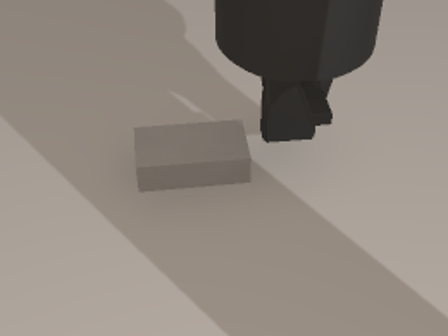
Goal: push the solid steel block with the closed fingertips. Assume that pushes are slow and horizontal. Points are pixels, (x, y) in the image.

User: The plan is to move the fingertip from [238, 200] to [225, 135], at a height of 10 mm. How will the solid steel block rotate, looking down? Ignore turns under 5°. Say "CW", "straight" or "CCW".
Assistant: CCW

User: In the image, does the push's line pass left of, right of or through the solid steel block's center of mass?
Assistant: Right of it

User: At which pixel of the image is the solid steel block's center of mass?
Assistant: [191, 154]

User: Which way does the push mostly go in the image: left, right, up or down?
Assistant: up
